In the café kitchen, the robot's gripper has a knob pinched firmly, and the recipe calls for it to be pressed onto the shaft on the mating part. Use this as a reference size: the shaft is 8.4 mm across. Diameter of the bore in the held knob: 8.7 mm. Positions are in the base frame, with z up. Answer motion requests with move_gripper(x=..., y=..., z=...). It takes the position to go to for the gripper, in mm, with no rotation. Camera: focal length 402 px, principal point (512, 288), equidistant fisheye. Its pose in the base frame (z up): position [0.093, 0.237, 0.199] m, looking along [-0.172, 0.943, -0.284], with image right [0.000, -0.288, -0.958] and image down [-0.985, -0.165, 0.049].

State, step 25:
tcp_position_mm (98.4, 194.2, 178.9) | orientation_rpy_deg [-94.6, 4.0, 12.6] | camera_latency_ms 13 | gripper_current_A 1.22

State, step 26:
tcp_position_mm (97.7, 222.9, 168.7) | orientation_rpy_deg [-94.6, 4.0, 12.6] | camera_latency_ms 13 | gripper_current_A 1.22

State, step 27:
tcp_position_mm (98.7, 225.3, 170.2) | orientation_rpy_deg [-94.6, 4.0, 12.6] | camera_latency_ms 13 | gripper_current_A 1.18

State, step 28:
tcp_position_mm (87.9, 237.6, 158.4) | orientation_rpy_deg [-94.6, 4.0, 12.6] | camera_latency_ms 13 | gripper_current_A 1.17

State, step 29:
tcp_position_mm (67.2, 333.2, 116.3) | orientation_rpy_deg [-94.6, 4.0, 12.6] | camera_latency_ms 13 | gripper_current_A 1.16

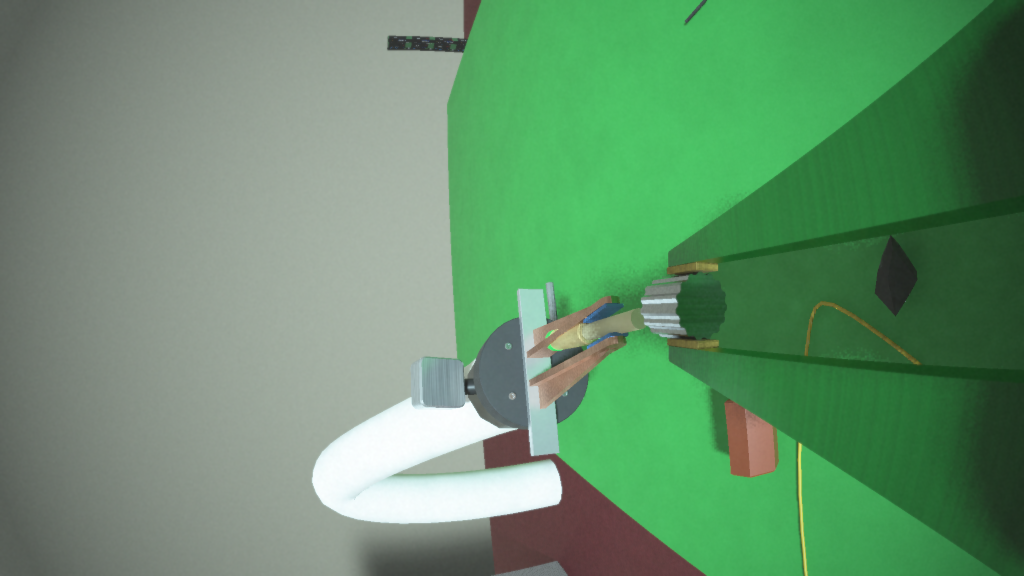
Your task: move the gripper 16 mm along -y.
move_gripper(x=67.2, y=317.2, z=116.3)

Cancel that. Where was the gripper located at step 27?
(98.7, 225.3, 170.2)
